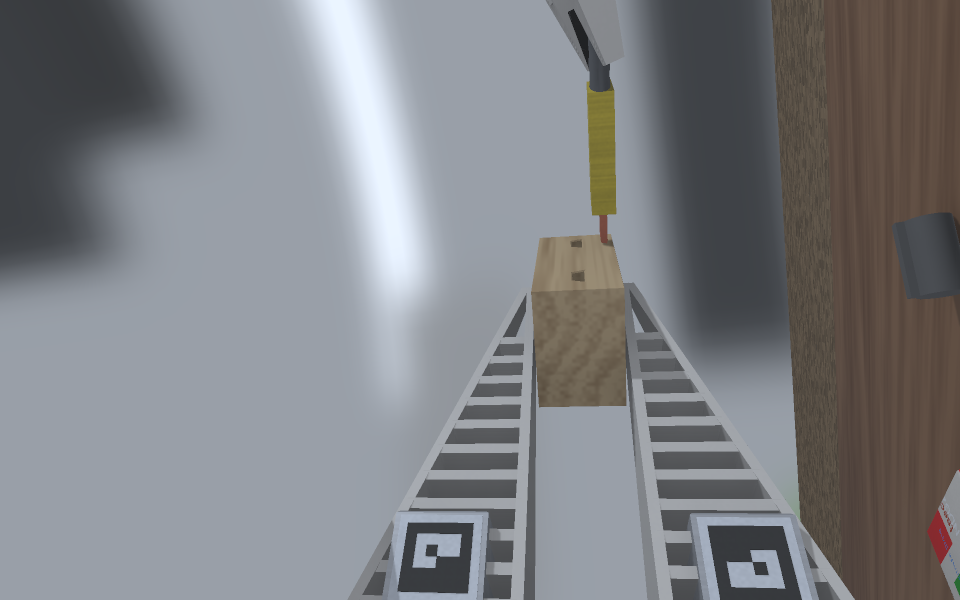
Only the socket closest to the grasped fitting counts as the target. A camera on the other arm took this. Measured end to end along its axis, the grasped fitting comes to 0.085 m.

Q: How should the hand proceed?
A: Tilt the grasped fitting's back end 8° to the far side, pivoting on its tip. Shift the grasped fitting 7 mm left. Then slide it straight in.

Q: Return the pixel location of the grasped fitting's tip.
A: [603, 239]

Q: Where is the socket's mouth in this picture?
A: [576, 243]

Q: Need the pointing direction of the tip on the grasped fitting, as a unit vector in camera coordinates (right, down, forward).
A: [0.11, 0.88, 0.46]

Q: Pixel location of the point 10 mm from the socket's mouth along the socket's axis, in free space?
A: [575, 207]

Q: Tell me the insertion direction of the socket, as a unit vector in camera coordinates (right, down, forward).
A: [0.09, 0.94, 0.34]

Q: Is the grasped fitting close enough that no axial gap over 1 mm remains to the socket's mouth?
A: Yes

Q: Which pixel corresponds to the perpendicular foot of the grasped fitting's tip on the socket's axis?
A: [576, 240]

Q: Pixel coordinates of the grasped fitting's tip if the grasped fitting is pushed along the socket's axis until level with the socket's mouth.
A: [603, 242]
